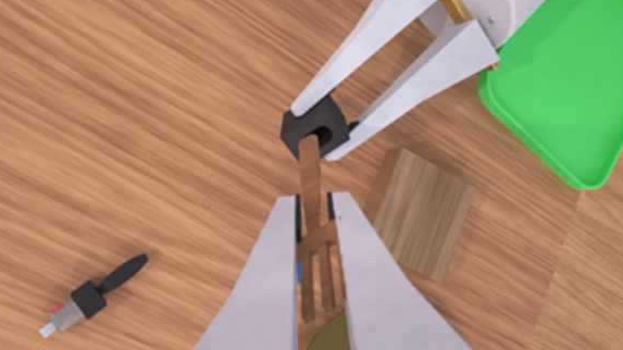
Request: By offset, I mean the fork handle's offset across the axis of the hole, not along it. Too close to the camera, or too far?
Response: Too close.

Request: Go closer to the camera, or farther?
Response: Farther.

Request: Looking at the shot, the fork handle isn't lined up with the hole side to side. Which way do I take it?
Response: Right

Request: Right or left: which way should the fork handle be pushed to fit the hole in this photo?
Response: It should be pushed to the right.

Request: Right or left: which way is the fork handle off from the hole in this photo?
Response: It's off to the left.

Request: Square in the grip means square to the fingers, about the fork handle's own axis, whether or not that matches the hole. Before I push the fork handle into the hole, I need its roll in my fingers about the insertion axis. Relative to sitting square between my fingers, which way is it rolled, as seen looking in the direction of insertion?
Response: Counterclockwise

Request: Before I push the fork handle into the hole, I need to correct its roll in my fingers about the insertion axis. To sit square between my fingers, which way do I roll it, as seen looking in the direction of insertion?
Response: Clockwise

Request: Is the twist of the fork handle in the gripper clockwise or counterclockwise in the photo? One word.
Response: counterclockwise
